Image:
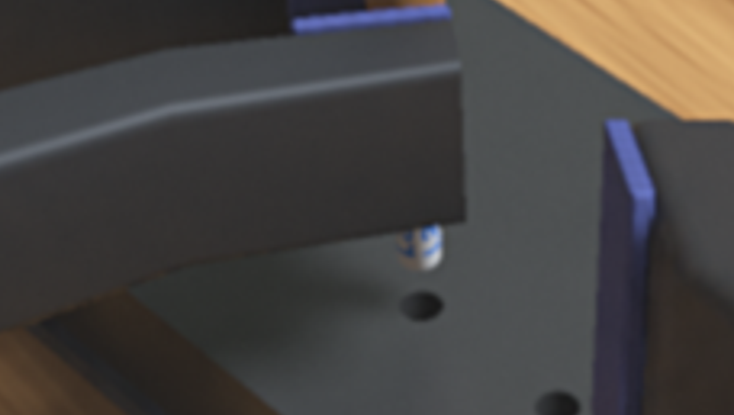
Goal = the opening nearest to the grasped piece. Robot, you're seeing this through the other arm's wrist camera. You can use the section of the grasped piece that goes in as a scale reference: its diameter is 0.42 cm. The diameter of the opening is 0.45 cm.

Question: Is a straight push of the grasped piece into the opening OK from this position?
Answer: Yes. It's lined up and straight, so push it straight in.
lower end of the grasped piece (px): [418, 257]
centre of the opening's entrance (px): [421, 306]
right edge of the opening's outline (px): [443, 305]
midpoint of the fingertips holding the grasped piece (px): [447, 62]
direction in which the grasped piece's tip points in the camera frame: [0.03, 0.69, 0.72]
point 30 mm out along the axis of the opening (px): [408, 71]
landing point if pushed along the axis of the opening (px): [421, 306]
